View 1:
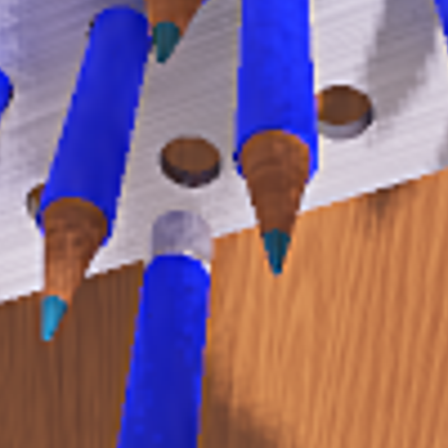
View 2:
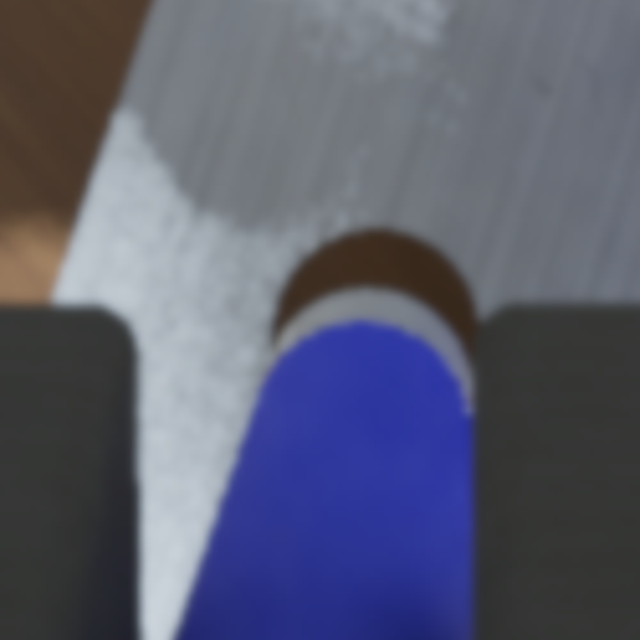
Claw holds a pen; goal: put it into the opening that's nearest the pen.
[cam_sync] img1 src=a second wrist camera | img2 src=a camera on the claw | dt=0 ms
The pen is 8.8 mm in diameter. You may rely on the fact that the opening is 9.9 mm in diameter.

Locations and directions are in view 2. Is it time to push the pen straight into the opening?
Yes. It's lined up and straight, so push it straight in.
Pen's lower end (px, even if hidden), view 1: [182, 230]
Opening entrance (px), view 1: [190, 162]
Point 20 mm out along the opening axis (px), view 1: [181, 246]
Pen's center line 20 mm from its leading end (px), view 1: [170, 332]
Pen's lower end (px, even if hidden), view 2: [367, 393]
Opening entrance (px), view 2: [375, 335]
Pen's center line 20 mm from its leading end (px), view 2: [352, 482]
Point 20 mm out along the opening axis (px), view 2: [362, 407]
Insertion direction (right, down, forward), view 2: [0.00, 0.11, 0.99]
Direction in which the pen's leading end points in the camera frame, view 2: [0.00, 0.11, 0.99]
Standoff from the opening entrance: 16.6 mm
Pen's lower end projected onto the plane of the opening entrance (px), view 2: [378, 335]
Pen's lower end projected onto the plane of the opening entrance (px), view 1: [190, 161]
